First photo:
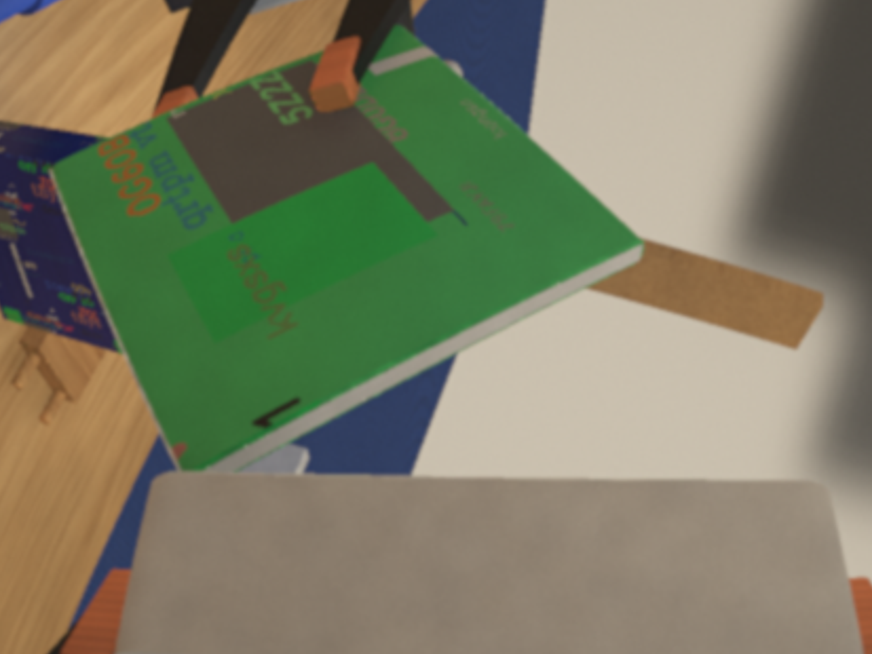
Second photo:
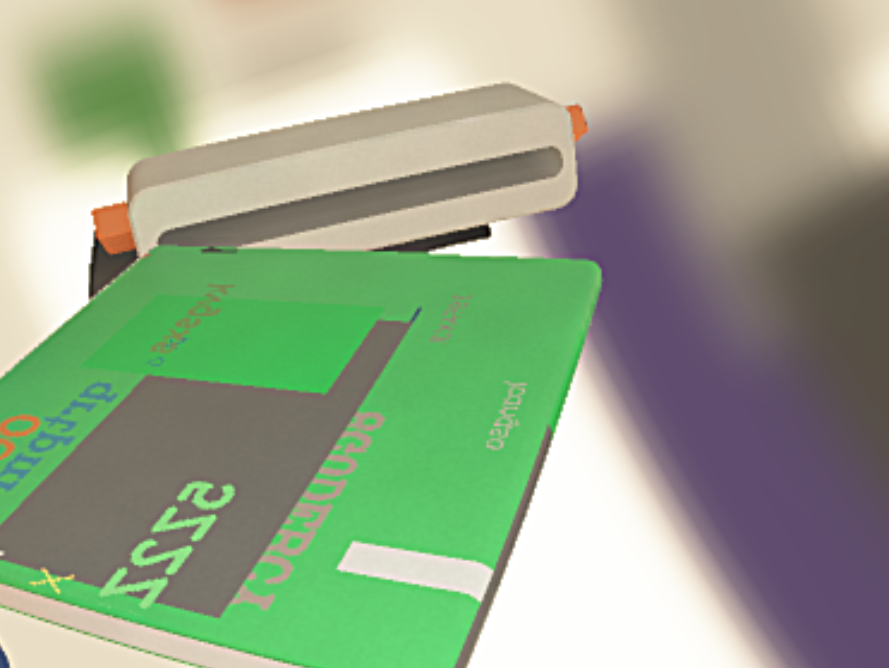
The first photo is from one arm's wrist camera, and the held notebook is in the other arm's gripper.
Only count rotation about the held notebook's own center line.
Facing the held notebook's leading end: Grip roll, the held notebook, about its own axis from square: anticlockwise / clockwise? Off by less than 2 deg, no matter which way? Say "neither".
clockwise
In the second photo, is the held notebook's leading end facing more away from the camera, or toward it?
away
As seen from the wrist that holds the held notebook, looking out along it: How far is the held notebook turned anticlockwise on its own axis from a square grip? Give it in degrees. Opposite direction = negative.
18
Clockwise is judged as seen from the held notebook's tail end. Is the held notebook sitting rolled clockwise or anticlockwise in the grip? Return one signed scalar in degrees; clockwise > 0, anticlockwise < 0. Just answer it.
-18
